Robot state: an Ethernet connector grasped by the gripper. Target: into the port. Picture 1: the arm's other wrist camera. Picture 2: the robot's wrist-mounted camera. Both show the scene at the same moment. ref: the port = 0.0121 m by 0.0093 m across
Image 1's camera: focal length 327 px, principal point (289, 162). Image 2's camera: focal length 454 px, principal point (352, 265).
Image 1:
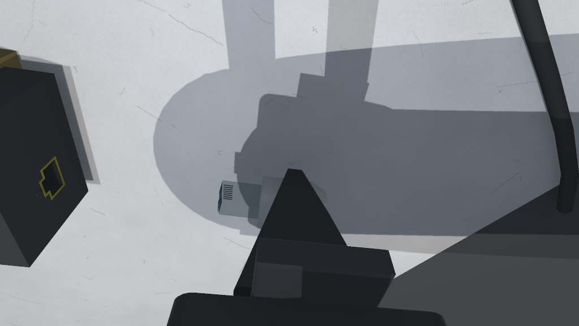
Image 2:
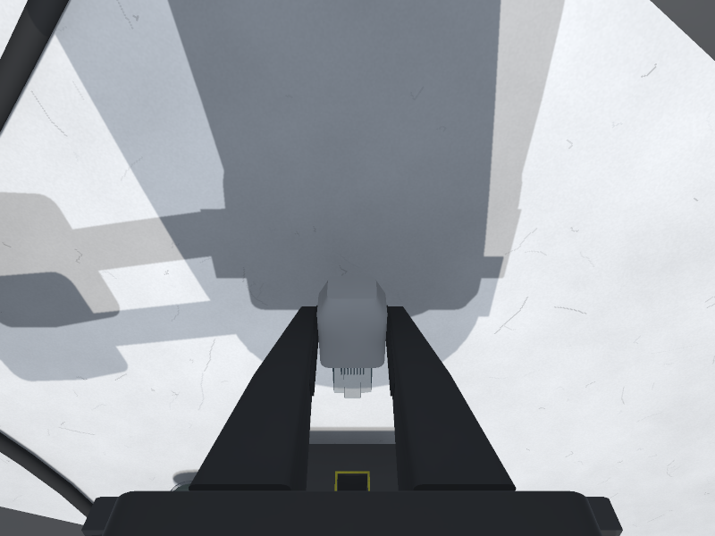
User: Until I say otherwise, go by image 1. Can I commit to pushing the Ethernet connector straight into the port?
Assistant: Yes. It's lined up and straight, so slide it straight in.
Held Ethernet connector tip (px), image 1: (220, 197)
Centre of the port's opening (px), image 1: (53, 178)
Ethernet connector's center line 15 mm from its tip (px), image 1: (259, 202)
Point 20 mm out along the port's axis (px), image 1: (109, 184)
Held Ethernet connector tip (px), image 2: (352, 384)
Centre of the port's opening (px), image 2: (352, 482)
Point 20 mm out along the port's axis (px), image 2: (352, 454)
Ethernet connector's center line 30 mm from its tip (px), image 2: (352, 314)
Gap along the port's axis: 60.8 mm
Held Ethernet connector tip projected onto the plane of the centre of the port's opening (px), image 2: (352, 481)
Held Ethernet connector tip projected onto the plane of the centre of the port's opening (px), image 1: (53, 177)
